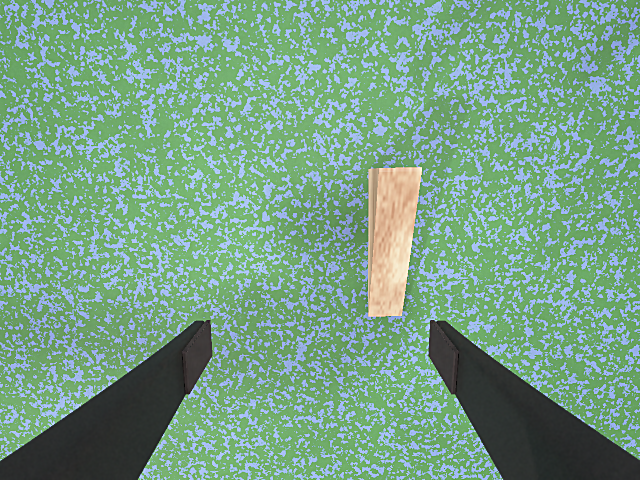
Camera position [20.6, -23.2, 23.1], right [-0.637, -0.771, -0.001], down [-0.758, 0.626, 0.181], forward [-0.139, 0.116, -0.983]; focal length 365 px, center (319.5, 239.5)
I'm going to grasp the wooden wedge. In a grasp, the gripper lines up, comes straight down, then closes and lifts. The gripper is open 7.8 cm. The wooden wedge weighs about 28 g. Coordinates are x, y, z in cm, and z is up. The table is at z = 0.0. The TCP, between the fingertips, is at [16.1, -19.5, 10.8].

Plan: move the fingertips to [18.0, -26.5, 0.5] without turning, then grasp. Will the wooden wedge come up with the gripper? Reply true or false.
true

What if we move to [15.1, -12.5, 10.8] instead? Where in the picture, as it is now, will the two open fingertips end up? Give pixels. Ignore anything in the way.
[94, 464] and [297, 464]

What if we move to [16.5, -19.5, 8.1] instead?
[224, 303] and [404, 302]

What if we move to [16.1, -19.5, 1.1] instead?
[257, 268] and [383, 268]

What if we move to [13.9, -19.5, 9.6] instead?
[257, 363] and [452, 363]

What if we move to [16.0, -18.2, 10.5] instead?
[190, 357] and [399, 357]

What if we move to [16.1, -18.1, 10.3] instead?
[189, 352] and [395, 352]

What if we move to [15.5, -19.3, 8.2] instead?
[234, 324] and [415, 324]

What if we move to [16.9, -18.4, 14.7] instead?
[117, 408] and [421, 408]
